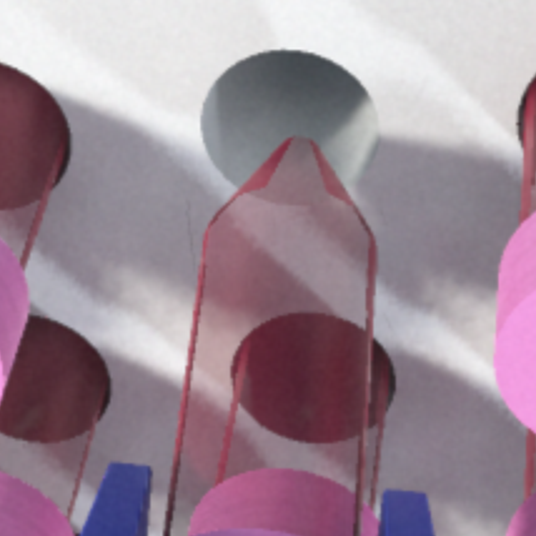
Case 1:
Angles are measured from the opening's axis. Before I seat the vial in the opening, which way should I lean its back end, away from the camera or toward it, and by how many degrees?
Toward the camera, by 6.9 degrees.
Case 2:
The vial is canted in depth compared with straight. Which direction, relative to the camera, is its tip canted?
Toward the camera
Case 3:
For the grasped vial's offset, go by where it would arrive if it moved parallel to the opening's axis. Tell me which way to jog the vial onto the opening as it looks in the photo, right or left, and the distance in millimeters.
Left, 1.4 millimeters
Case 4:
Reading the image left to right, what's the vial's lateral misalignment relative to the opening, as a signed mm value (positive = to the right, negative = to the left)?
+1.4 mm
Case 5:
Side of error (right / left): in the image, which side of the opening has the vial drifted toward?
Right
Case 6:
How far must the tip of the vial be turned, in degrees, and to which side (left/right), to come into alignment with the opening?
3.3 degrees, right
